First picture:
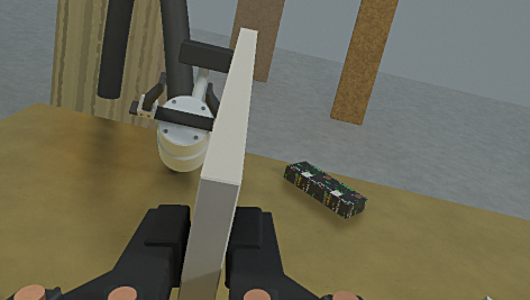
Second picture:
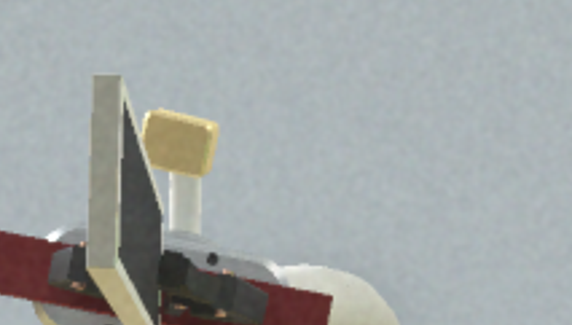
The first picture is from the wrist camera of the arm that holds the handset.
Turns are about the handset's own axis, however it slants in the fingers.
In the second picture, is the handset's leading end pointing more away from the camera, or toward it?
Toward
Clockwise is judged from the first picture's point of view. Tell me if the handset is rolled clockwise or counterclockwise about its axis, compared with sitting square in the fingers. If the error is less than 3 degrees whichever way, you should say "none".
Clockwise
